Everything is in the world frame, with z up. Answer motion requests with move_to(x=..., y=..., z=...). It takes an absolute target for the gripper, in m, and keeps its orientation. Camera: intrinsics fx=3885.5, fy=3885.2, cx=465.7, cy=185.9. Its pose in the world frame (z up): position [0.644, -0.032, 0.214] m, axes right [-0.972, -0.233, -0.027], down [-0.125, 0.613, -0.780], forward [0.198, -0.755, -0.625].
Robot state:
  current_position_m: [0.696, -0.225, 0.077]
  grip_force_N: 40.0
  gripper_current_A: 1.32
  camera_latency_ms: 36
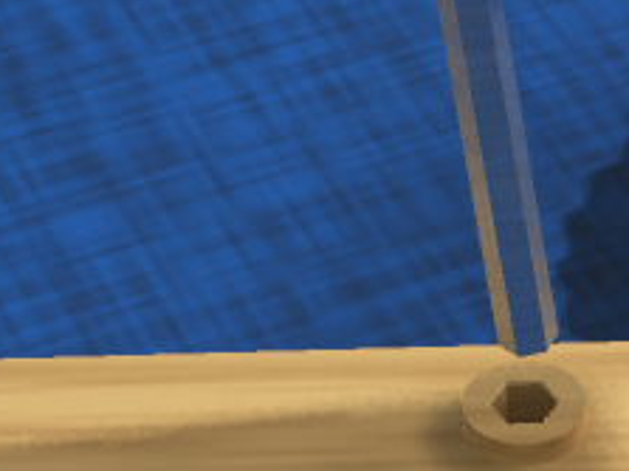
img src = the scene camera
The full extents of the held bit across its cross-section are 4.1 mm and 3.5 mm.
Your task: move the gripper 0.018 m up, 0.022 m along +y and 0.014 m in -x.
move_to(x=0.682, y=-0.203, z=0.095)

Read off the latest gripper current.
1.32 A
